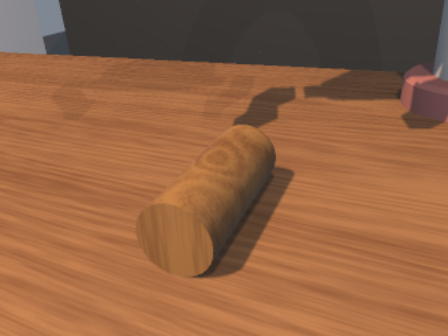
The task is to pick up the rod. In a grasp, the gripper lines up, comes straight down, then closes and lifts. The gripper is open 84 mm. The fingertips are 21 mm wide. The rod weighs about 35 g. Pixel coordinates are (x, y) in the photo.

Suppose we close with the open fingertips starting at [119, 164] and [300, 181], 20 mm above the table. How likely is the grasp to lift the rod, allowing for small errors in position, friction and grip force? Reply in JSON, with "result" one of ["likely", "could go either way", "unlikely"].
{"result": "could go either way"}
